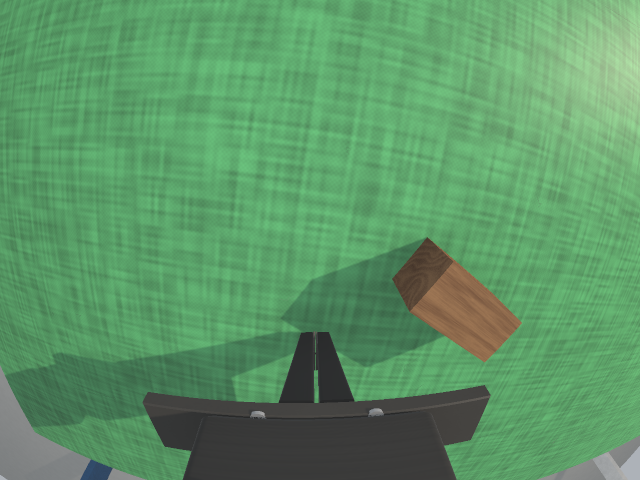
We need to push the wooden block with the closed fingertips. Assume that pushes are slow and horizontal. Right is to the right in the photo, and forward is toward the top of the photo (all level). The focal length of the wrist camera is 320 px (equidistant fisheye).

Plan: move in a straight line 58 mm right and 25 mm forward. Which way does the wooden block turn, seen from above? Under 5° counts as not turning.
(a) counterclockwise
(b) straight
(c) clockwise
c

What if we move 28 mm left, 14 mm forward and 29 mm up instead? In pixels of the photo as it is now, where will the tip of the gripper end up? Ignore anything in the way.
[236, 355]

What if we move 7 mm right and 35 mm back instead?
[328, 395]
